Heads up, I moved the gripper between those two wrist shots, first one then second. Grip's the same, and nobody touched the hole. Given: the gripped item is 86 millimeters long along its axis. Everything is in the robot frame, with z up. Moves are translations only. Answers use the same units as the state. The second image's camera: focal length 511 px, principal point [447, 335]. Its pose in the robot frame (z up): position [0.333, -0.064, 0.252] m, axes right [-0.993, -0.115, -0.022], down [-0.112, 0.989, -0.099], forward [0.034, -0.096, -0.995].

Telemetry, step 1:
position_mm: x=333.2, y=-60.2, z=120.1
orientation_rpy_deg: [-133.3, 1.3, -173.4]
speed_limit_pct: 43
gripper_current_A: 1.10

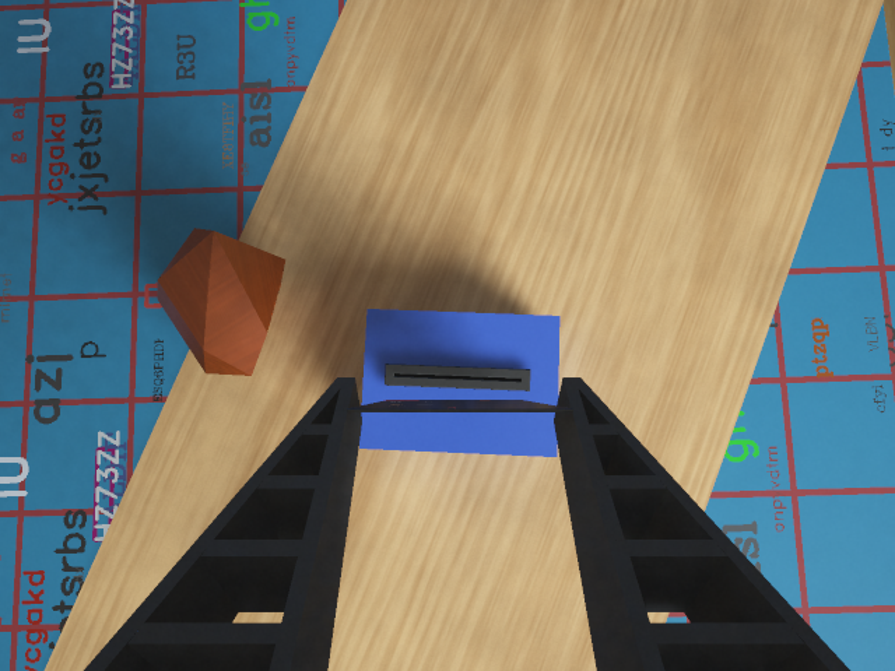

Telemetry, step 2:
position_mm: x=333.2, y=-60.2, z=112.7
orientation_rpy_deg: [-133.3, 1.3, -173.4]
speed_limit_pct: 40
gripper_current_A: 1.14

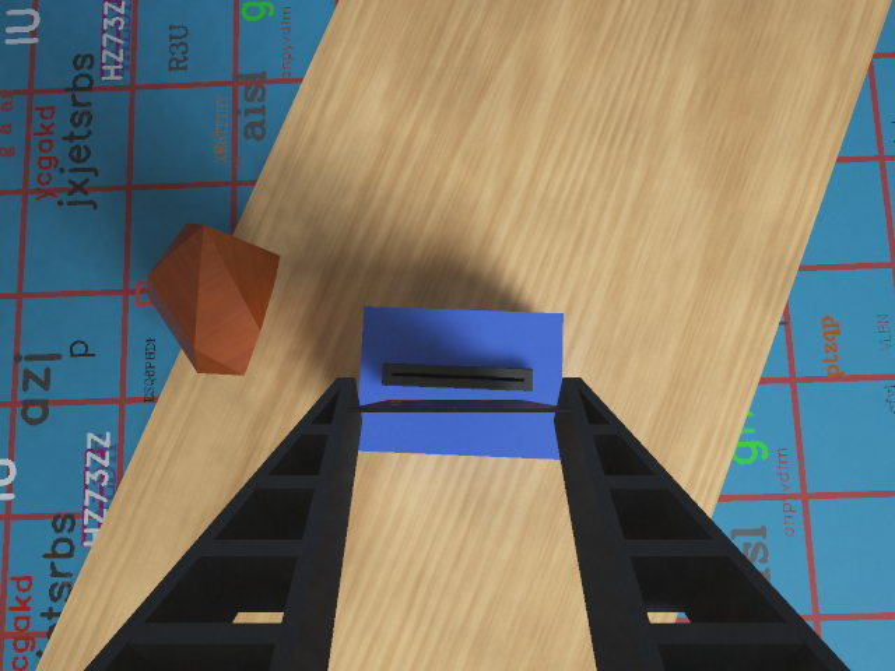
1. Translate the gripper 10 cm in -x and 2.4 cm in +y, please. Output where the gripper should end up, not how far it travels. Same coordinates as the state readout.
x=233.2, y=-36.2, z=112.7

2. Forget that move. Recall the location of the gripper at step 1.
x=333.2, y=-60.2, z=120.1

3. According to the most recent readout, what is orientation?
[-133.3, 1.3, -173.4]
